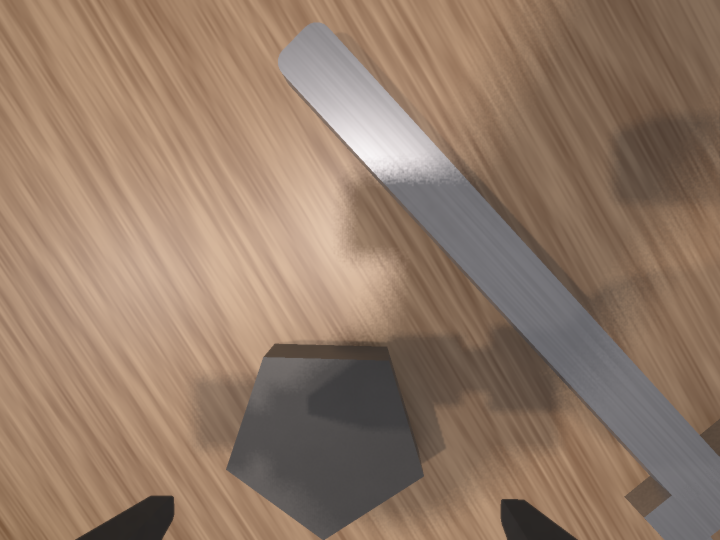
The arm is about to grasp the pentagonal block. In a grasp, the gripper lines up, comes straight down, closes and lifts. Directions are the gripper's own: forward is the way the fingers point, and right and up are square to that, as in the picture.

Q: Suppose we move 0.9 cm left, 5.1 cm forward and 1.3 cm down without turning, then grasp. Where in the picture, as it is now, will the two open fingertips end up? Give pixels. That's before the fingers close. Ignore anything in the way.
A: (212, 454) and (438, 456)

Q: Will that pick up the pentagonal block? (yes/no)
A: no
